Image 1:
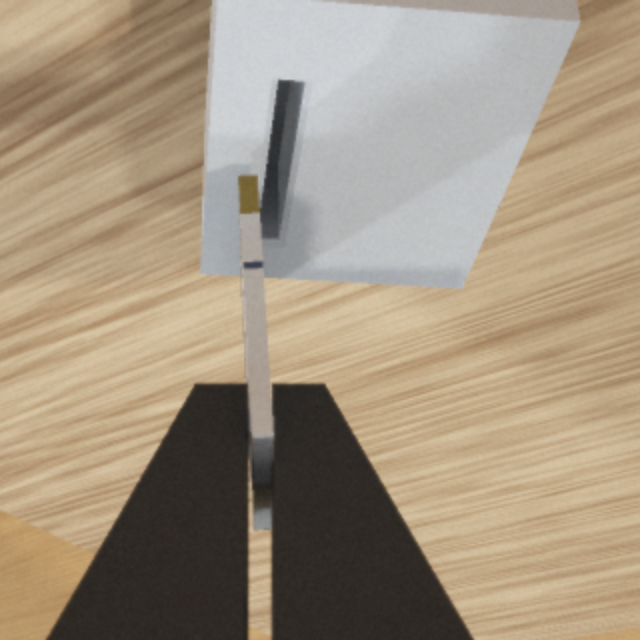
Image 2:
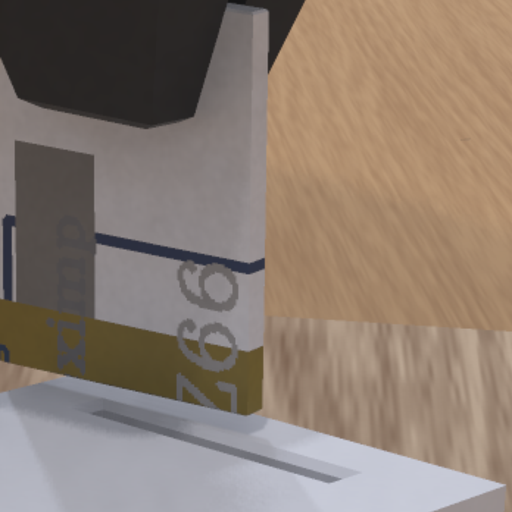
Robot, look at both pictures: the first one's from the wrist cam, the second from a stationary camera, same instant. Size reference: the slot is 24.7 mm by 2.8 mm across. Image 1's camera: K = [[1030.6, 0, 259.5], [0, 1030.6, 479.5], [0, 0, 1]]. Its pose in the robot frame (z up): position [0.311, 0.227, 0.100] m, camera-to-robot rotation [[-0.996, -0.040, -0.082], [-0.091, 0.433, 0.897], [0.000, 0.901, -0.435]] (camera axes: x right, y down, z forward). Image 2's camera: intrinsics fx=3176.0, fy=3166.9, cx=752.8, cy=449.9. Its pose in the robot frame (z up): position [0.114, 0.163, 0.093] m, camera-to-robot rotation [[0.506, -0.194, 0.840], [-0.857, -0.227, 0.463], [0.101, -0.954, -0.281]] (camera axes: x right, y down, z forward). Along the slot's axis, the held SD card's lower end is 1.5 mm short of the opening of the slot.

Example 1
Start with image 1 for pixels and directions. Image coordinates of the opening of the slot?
[278, 172]
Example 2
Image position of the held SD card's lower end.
[248, 243]
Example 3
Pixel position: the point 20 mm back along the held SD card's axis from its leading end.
[256, 389]
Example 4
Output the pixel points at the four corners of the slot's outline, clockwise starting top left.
[278, 84], [305, 86], [279, 244], [256, 242]
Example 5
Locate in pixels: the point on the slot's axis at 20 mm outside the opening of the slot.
[280, 323]
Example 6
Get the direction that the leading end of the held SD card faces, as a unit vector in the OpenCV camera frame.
[-0.05, -0.91, 0.42]
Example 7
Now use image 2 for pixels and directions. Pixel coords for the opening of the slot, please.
[212, 439]
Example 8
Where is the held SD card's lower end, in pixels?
[128, 385]
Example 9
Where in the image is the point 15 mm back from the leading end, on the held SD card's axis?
[129, 203]
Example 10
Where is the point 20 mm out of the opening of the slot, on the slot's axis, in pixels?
[226, 188]
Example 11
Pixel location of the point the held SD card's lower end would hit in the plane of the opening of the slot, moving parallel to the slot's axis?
[127, 403]
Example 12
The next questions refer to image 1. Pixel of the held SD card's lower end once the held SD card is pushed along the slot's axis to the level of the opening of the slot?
[248, 233]
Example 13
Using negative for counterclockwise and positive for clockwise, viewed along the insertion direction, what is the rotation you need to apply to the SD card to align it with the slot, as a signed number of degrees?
+5°
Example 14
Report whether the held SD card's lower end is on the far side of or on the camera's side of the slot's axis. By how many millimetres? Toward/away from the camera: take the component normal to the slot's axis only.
10 mm to the far side
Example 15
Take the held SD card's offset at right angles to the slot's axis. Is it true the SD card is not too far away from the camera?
No
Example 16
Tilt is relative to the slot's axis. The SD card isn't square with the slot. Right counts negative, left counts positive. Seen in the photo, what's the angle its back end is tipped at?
-3°
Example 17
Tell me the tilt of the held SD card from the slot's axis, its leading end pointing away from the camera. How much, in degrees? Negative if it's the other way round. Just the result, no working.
-1
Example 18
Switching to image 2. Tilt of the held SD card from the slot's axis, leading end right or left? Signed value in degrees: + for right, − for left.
2
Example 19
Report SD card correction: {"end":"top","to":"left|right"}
{"end":"top","to":"right"}
